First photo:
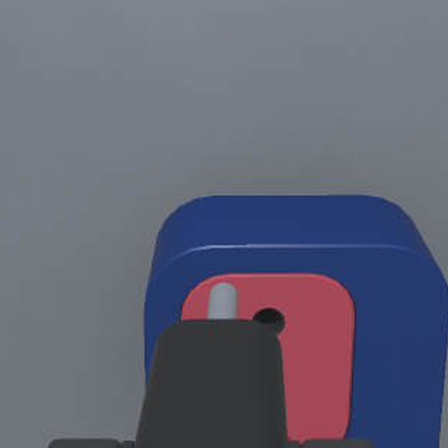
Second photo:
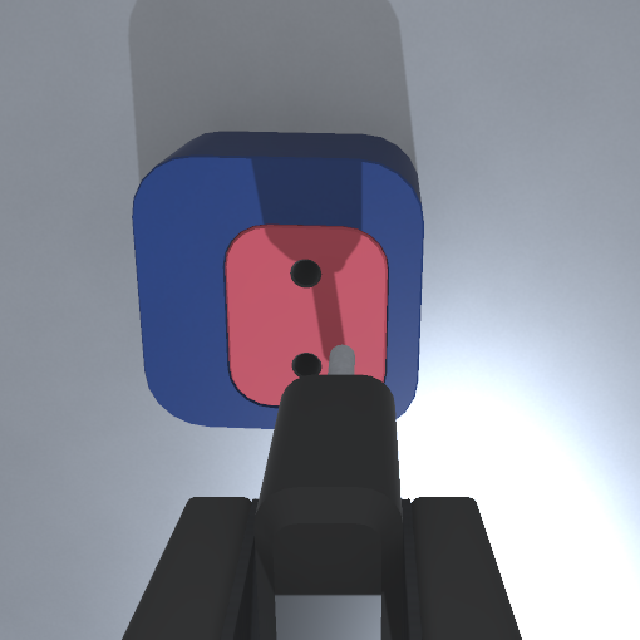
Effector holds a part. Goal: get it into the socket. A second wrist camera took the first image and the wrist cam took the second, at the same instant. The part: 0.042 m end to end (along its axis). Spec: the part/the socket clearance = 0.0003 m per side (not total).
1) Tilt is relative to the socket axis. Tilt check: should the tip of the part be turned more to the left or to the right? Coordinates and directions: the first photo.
left
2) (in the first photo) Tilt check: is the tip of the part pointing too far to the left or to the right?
right
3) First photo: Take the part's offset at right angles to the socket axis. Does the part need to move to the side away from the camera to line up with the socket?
Yes
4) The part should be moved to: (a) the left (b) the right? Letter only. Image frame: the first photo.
b
